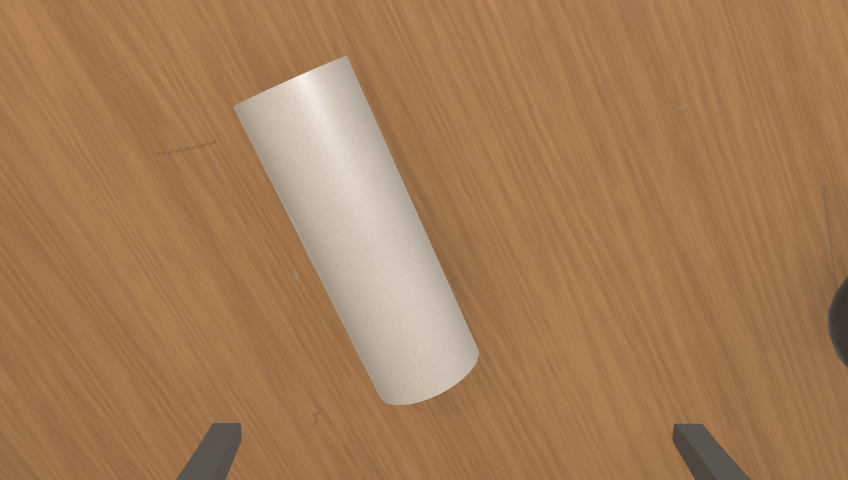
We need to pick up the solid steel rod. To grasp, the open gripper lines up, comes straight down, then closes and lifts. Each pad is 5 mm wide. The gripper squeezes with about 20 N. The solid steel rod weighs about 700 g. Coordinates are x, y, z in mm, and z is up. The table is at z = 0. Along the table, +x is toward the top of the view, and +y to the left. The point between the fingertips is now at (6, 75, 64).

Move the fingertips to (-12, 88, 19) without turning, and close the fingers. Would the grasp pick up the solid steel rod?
No

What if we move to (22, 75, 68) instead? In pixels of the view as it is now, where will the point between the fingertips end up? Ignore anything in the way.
(459, 381)

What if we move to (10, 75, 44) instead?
(453, 375)

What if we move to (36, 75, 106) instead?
(473, 415)
